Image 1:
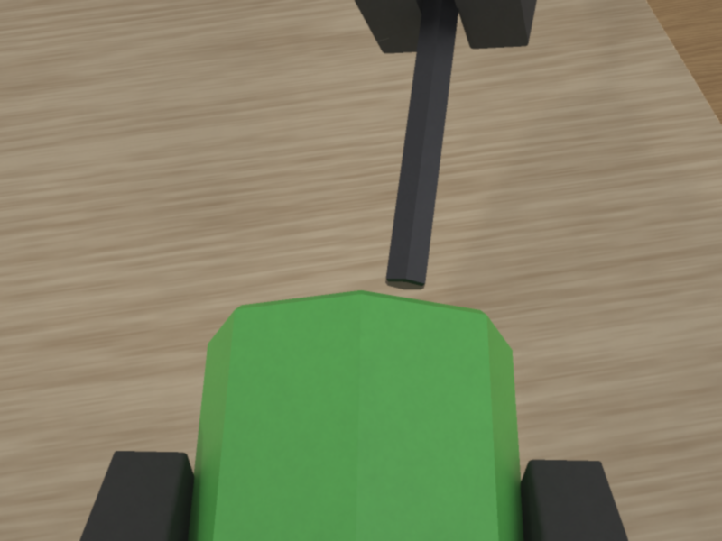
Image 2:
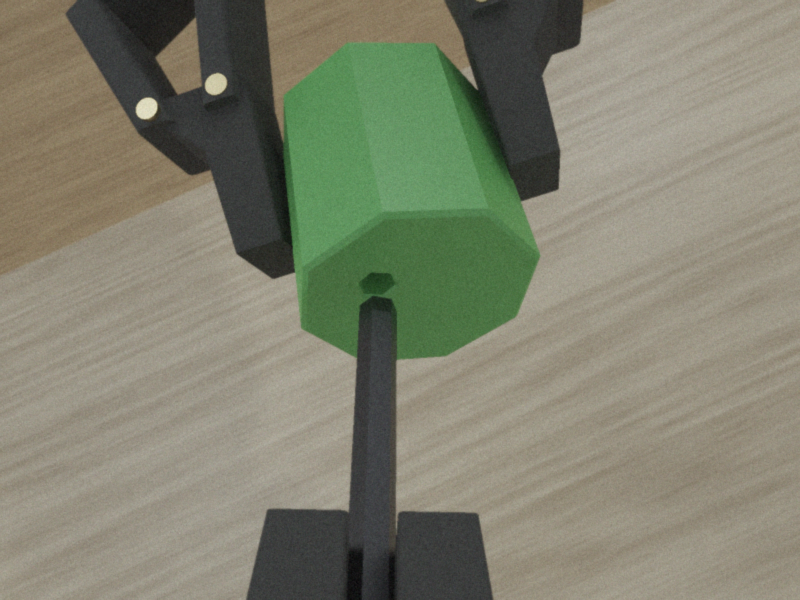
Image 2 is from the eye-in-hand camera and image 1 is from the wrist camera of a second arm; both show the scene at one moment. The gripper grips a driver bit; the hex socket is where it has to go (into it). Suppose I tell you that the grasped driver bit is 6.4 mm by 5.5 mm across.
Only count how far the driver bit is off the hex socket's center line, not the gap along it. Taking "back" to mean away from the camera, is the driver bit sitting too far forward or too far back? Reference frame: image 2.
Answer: too far forward

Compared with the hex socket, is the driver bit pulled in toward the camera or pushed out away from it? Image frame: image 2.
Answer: Pulled in

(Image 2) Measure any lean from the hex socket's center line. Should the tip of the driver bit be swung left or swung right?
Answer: It should be swung left.

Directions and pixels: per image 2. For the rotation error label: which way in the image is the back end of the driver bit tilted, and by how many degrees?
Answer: Left, 9°

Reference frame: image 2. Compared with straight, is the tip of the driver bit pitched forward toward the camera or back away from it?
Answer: The tip is pitched back away from the camera.

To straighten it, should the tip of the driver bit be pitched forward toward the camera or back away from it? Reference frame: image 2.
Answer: The tip should be pitched forward toward the camera.
